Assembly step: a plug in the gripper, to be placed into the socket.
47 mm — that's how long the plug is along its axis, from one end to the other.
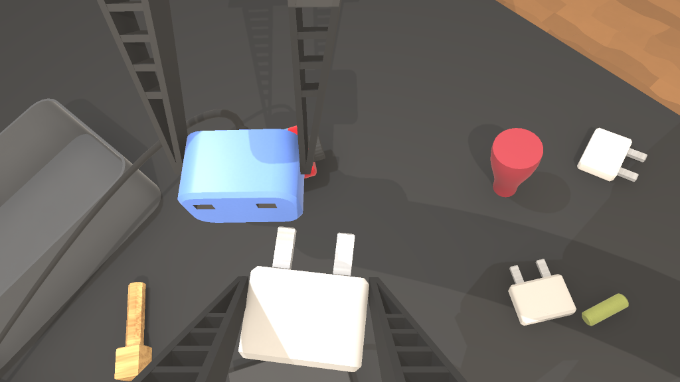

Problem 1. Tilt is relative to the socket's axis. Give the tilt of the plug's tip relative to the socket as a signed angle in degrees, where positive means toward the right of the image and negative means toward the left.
+5°
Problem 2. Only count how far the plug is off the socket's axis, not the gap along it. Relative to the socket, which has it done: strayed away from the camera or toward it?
away
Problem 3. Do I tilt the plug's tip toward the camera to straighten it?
No.
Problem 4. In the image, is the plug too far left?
No
